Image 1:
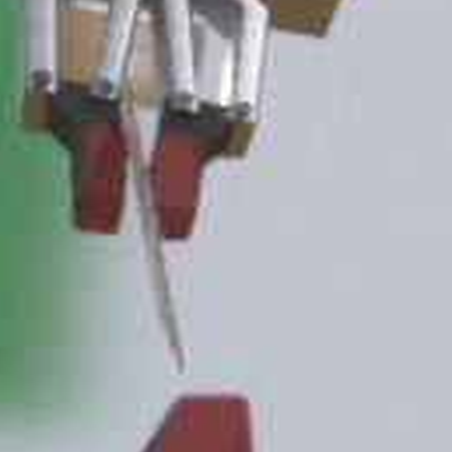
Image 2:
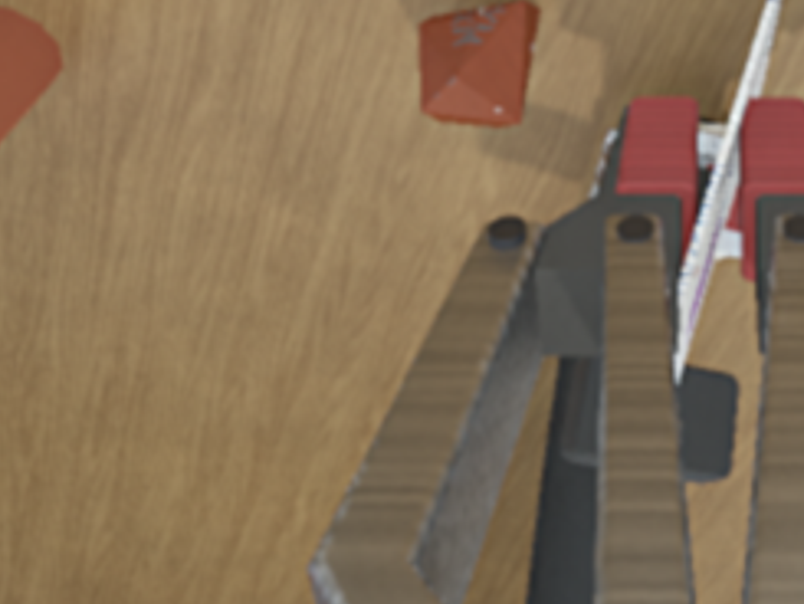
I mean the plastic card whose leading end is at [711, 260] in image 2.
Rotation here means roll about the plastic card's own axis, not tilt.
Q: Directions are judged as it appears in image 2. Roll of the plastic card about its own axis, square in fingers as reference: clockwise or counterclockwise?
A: Clockwise
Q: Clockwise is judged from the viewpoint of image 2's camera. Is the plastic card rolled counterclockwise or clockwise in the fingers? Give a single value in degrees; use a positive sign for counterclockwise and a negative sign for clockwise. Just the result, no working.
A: -16.9
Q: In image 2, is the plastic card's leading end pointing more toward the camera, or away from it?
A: Away
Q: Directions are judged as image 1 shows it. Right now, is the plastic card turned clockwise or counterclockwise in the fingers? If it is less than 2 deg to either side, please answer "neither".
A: Counterclockwise
